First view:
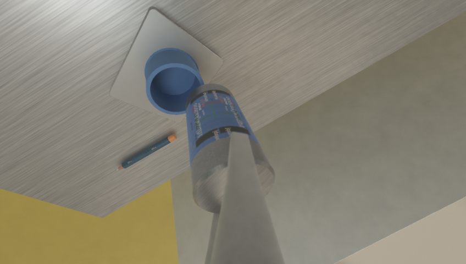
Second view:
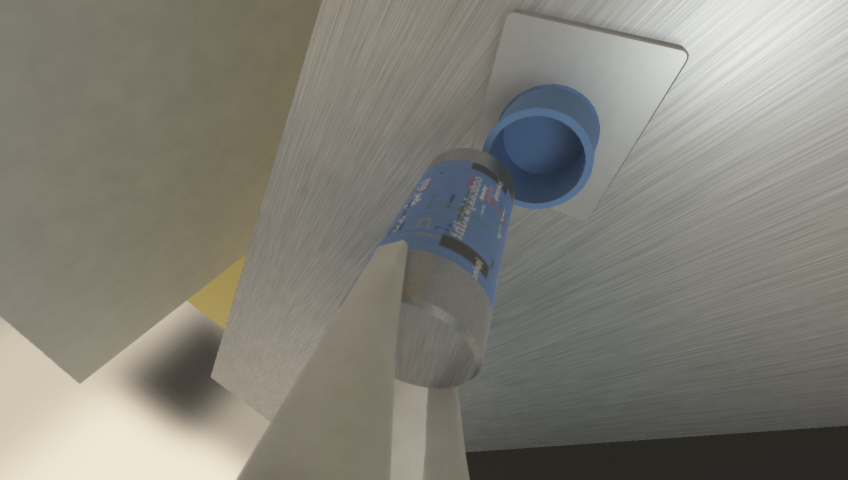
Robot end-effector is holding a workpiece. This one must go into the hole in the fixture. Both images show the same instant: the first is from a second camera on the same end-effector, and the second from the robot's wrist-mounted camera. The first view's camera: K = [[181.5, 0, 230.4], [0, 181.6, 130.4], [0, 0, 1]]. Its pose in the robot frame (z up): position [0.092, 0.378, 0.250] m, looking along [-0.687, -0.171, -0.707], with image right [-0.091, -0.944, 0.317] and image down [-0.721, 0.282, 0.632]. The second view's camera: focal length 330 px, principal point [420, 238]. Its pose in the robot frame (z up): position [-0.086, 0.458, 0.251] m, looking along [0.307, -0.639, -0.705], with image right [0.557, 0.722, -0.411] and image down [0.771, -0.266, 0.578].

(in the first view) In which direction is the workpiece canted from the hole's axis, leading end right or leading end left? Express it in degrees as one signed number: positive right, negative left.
+4

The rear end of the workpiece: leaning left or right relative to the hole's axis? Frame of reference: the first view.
Left

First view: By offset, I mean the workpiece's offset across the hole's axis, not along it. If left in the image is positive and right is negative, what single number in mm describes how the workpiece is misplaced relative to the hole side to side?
-32 mm

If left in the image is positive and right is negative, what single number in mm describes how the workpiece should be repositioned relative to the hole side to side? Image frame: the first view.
+32 mm

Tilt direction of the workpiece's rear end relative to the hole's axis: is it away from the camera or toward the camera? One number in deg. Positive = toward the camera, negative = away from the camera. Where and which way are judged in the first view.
+5

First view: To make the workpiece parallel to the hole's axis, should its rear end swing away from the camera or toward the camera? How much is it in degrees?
Away, 5°

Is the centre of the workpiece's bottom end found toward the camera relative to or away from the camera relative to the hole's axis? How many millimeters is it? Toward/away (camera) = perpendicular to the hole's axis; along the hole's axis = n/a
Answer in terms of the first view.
Away, 13 mm

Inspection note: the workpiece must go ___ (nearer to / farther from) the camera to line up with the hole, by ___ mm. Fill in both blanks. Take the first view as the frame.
Nearer to, 13 mm
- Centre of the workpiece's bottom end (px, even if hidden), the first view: [210, 106]
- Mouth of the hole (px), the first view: [176, 91]
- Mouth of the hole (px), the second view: [533, 163]
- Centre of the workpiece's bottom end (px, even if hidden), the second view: [467, 190]
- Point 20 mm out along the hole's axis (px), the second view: [528, 177]
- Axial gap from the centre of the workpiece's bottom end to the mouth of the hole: 32 mm
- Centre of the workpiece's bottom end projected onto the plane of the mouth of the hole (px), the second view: [481, 168]
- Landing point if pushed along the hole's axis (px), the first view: [204, 93]

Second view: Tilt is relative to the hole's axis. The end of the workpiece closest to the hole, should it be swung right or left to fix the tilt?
It should be swung right.

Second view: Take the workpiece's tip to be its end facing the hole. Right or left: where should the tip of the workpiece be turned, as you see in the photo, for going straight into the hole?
right
